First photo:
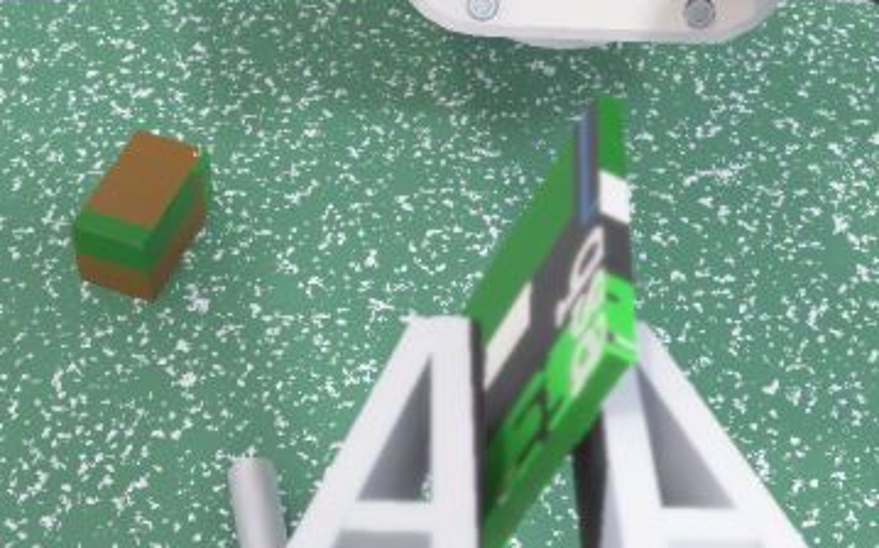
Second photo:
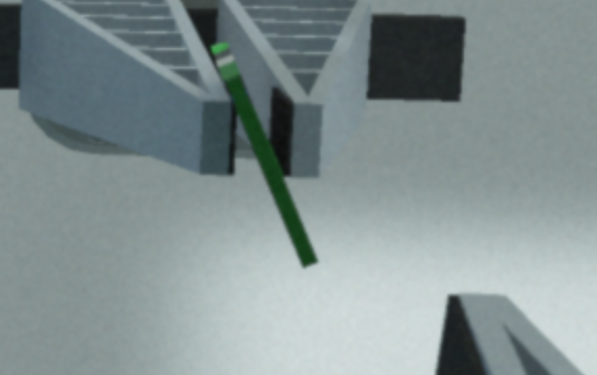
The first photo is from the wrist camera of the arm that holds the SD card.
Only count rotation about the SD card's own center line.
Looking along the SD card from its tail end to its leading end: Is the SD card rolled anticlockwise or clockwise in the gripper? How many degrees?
clockwise, 25.0°

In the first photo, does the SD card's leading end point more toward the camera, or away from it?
away

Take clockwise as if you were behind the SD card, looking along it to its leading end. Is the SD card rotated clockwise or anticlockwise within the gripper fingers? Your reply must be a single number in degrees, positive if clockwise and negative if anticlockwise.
25.0
